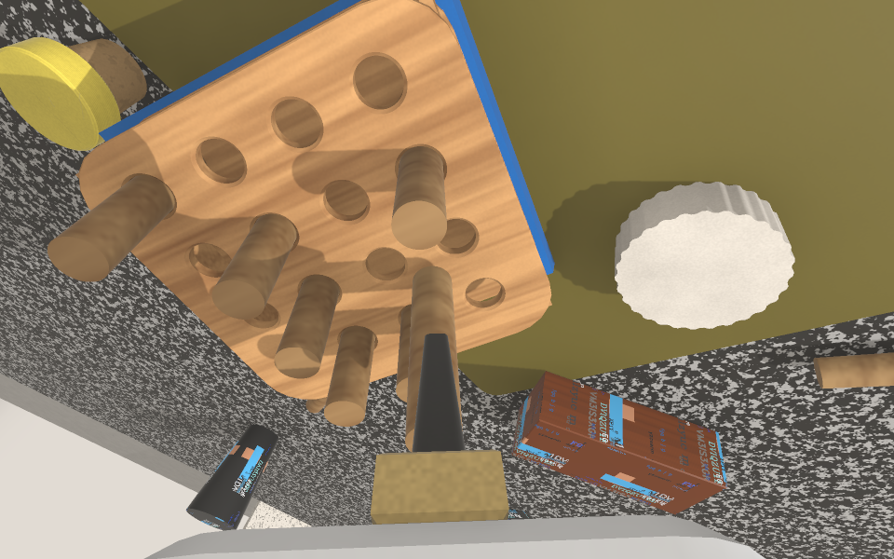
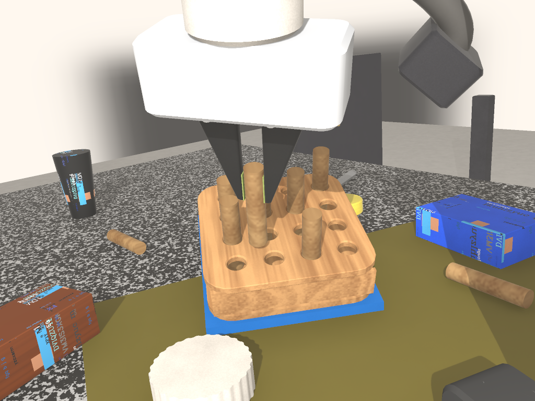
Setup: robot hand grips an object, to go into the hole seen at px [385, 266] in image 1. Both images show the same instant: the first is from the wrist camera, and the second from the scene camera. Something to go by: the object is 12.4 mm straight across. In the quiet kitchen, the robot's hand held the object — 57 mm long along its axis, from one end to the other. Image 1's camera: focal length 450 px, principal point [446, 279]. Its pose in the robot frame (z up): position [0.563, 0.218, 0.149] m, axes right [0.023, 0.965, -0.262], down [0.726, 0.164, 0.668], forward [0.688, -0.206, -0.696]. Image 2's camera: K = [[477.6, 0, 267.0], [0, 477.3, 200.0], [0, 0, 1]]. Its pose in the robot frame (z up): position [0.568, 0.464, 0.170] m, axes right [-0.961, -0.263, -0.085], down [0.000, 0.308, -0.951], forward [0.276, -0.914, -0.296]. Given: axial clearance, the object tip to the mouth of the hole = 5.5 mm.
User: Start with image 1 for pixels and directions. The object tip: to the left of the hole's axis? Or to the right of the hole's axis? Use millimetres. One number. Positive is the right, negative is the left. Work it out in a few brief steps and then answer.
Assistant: Tip at [432, 282], hole at [385, 266]
Gap along the axis ≈ 5.5 mm
Pushed straight in, it lands at [432, 272]
Its miss has a component of 47.1 px to the right
Scale that way ≈ 3.1 px/mm
Offset = 47.1 / 3.1 = 15.2 mm
Answer: 15.2
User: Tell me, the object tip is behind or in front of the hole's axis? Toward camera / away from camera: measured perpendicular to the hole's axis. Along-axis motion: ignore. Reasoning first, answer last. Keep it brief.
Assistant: Image 1: tip at [432, 282], hole at [385, 266]
Image 2: tip at [258, 240], hole at [268, 233]
Let g be the gap along the axis, d the offset away from image 1's camera, and s the offset to the right in image 1
s ≈ 15.2 mm
In image 1 it looks 3.0 mm out along the axis: 0.57 g + 0.82 d - 0.07 s = 3.0
In image 2 it looks -6.8 mm across the axis (right is positive): -0.93 d - 0.37 s = -6.8
Solving: g = 5.3 mm, d = 1.3 mm
Answer: Behind
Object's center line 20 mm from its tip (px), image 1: [432, 324]
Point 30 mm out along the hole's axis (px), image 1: [376, 329]
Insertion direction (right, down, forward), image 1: [-0.03, -0.59, 0.81]
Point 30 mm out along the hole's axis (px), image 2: [266, 198]
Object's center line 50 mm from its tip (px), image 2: [254, 177]
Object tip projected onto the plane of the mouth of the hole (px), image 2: [258, 247]
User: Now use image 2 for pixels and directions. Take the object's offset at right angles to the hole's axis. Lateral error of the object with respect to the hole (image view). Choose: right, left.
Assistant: Left
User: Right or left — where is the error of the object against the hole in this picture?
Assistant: Left
